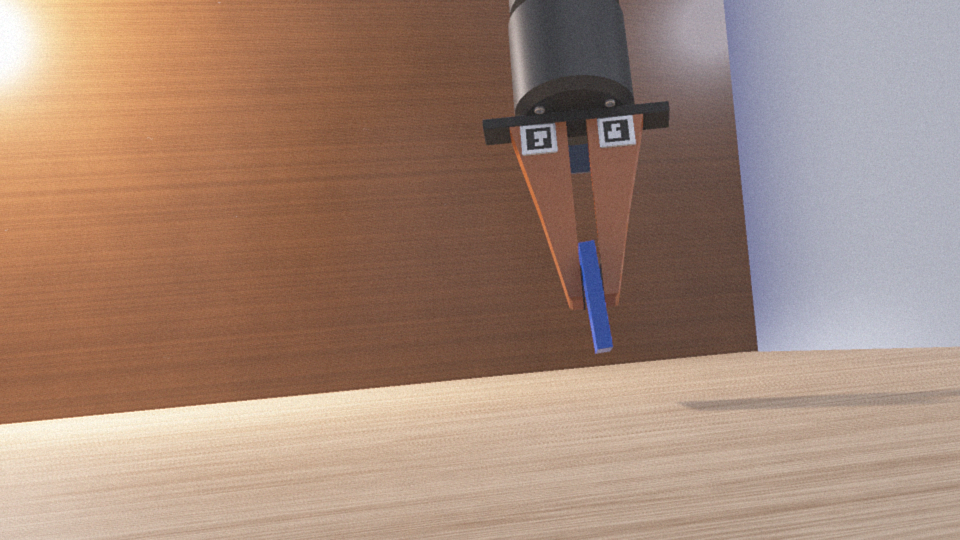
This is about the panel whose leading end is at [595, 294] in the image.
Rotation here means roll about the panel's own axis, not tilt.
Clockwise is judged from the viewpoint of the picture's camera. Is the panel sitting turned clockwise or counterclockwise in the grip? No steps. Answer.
Counterclockwise
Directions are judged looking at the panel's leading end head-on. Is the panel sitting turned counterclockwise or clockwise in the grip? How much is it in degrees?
Counterclockwise, 5°
